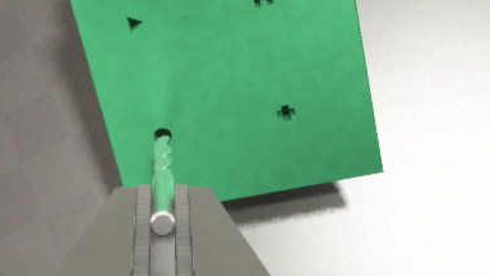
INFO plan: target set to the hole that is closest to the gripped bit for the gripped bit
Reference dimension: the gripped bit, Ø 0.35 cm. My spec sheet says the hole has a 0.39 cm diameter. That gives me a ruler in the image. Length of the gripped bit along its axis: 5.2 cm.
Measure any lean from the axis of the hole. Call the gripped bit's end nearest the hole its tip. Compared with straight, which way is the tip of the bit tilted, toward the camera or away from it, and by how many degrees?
Away from the camera, 20°

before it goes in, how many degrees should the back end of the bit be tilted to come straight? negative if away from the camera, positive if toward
-20°

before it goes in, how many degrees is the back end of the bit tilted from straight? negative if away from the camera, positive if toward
+20°
